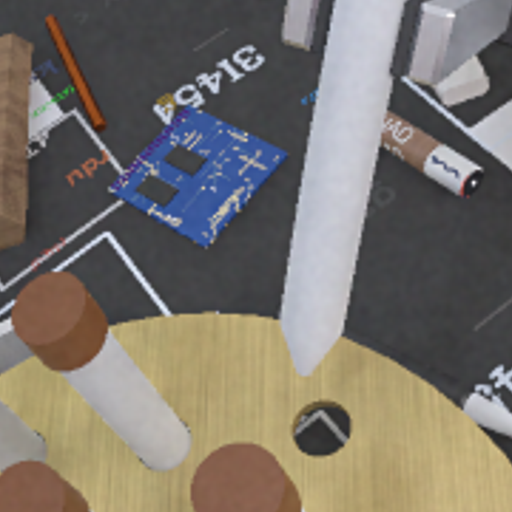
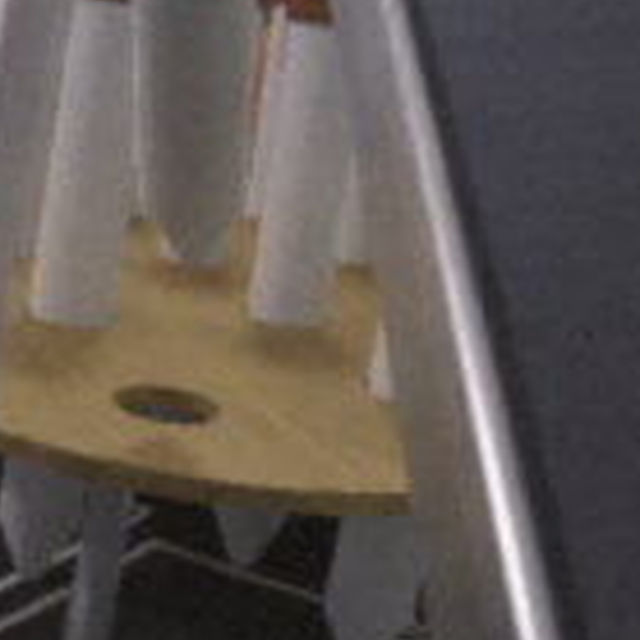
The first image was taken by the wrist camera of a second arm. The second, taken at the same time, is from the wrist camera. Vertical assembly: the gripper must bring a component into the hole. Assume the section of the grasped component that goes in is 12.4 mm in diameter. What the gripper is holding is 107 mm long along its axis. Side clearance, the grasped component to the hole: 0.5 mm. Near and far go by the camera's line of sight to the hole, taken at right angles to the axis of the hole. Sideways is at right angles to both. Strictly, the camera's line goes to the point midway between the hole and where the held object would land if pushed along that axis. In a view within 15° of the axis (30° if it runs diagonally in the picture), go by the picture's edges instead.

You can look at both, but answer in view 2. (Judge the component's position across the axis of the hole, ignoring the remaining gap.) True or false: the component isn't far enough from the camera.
True
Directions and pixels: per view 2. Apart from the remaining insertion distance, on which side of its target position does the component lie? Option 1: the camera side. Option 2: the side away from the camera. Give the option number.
1
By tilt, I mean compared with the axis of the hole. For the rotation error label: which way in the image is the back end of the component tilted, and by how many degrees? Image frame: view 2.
Left, 6°
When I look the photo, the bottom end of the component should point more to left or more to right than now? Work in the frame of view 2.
left
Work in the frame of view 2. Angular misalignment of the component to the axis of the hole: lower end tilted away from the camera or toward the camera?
away
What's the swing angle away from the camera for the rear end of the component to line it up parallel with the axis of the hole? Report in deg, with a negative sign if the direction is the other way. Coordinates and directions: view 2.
34
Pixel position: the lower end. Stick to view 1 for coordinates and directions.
[303, 371]
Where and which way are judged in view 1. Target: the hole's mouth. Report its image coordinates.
[321, 428]
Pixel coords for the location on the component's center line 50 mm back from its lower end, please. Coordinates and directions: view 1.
[344, 140]
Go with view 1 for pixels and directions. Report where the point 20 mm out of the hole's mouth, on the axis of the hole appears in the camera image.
[298, 387]
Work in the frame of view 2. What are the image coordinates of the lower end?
[193, 257]
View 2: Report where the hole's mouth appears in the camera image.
[167, 404]
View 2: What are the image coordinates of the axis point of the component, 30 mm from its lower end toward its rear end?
[193, 65]
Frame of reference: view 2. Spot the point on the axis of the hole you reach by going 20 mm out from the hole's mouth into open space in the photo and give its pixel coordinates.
[191, 257]
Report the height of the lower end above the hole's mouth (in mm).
20.9 mm
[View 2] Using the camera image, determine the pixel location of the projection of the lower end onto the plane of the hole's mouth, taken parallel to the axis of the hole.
[167, 413]
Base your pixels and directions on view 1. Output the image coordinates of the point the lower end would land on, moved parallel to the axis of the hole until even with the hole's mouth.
[326, 415]
